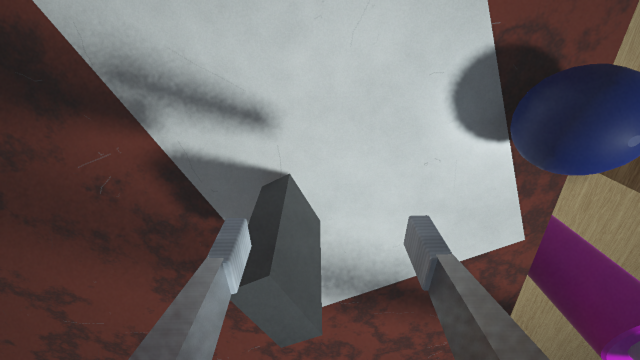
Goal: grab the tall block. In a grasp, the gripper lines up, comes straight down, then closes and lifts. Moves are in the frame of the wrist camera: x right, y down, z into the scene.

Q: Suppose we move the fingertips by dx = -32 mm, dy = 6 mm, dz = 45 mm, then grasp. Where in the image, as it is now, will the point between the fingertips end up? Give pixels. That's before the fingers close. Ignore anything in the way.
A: (271, 226)

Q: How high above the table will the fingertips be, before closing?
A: 50 mm

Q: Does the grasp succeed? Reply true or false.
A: true
